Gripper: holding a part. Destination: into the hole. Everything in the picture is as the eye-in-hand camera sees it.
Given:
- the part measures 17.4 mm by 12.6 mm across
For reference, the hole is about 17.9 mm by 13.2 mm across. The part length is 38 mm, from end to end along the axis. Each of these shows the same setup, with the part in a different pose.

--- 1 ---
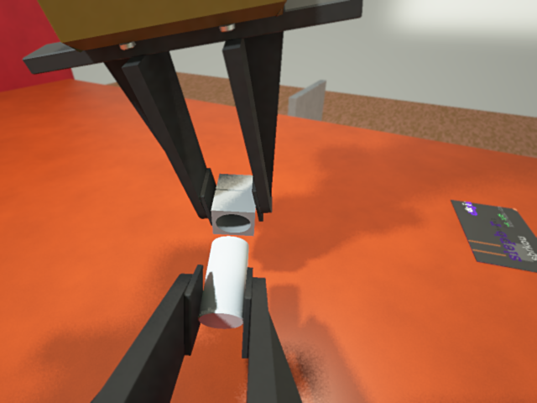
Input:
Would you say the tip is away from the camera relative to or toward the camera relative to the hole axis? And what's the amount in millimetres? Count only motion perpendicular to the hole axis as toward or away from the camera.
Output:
0 mm
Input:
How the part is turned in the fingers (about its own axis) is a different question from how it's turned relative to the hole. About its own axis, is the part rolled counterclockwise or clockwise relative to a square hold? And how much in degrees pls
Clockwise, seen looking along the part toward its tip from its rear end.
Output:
0.0°
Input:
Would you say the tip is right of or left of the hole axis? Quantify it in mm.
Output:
0 mm
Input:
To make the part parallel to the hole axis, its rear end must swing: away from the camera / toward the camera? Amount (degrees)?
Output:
0.0°

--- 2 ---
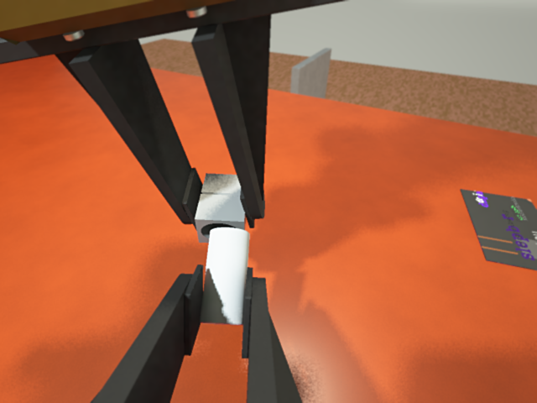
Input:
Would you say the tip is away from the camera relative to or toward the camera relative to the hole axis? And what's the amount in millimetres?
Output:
Toward, 4 mm
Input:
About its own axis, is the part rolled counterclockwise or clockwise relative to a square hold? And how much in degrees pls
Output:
0.0°
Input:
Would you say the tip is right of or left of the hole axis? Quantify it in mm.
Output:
Right, 4 mm
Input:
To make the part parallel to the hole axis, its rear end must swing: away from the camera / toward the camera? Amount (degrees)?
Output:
Toward, 20.1°

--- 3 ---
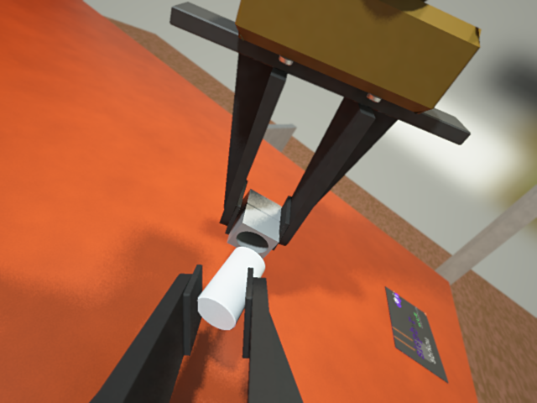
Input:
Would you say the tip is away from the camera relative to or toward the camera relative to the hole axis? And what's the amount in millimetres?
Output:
0 mm
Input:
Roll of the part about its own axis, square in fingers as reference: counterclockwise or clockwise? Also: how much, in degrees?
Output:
Clockwise, 29.7°
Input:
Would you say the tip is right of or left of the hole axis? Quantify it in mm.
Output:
0 mm
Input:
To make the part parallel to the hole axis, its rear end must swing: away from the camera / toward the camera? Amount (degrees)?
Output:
Away, 11.3°

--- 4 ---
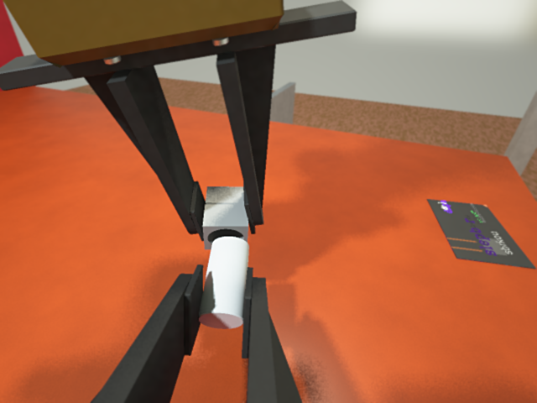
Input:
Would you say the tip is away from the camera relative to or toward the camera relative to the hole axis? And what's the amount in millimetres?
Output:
Toward, 2 mm
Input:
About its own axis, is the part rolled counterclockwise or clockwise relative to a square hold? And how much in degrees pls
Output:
0.0°
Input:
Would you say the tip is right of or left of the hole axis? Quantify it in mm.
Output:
Right, 2 mm
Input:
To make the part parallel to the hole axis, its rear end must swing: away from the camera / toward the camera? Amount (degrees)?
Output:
Toward, 0.4°

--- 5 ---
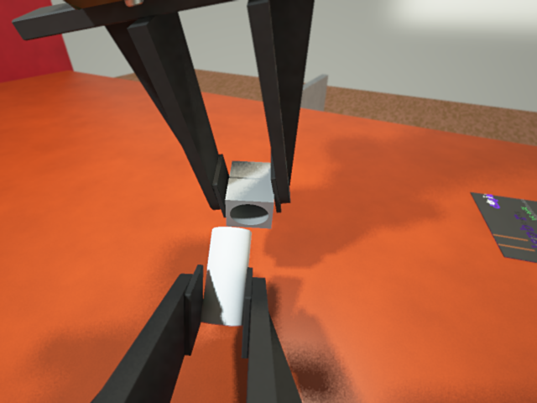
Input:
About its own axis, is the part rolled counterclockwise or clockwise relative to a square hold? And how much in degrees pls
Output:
Counterclockwise, 12.3°
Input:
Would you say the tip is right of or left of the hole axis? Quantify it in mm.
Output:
Left, 7 mm
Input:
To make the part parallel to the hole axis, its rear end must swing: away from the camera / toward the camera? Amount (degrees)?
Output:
Toward, 31.1°

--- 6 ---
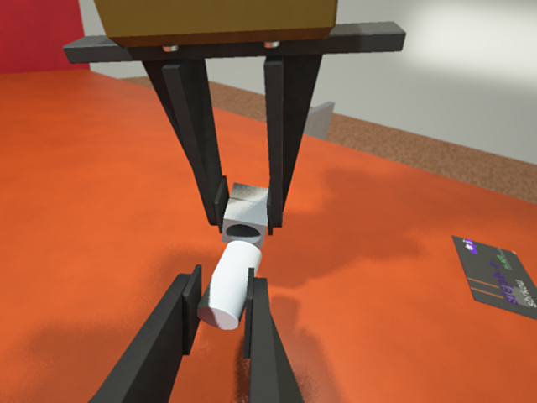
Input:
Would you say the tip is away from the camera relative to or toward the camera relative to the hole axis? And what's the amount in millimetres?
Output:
0 mm
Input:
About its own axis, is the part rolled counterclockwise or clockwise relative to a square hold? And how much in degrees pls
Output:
Clockwise, 6.0°
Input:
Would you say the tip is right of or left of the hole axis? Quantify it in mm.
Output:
Right, 2 mm
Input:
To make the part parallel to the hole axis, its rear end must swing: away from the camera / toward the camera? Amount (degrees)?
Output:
Away, 3.4°

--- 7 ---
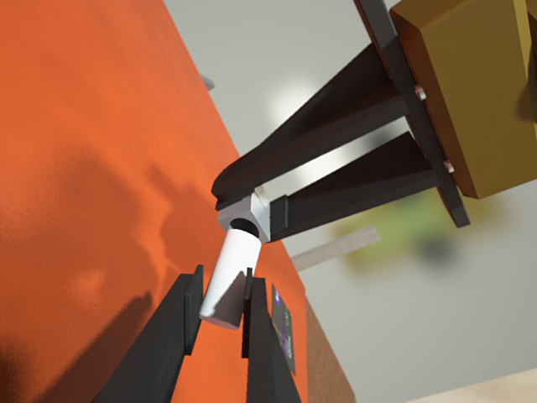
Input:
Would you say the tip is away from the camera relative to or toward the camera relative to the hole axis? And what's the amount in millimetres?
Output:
0 mm
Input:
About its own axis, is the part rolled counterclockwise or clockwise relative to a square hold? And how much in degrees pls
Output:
Clockwise, 27.8°
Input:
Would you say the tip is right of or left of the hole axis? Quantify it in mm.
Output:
0 mm
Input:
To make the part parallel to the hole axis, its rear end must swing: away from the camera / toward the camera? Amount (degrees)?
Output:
Toward, 16.6°

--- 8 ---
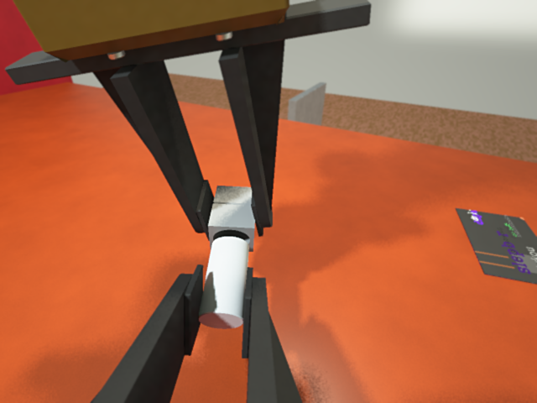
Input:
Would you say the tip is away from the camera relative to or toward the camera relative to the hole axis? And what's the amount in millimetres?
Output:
0 mm
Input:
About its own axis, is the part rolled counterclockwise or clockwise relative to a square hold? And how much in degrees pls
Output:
0.0°
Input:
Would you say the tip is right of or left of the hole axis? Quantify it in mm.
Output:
0 mm
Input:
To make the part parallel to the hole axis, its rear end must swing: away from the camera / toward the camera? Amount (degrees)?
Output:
0.0°
